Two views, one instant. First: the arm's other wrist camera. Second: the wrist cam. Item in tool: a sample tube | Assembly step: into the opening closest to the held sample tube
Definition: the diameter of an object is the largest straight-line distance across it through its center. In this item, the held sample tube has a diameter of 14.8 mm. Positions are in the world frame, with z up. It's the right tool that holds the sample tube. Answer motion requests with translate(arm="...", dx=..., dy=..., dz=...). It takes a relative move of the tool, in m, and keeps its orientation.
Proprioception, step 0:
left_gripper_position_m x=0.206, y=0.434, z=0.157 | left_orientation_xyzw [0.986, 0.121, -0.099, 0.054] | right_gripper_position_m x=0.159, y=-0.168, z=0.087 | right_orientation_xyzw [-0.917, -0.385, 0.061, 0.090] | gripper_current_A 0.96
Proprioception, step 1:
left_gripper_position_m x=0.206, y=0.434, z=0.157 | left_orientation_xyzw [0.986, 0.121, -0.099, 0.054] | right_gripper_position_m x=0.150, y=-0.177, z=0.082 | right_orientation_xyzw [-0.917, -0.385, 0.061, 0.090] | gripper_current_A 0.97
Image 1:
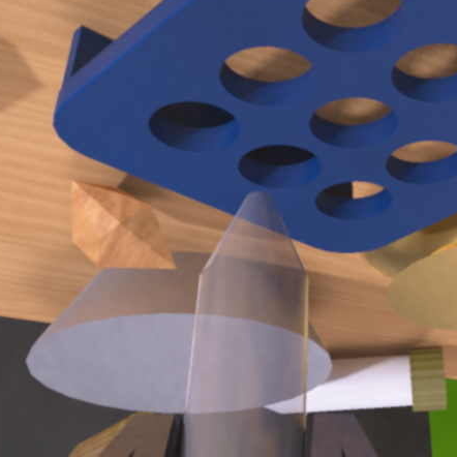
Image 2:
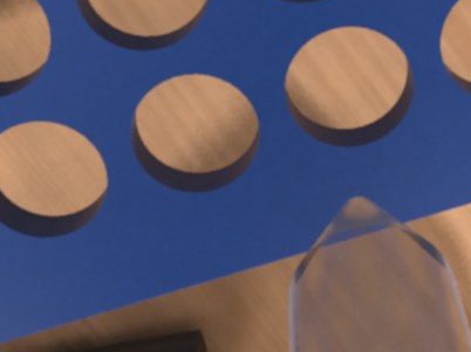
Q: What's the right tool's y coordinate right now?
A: -0.177 m
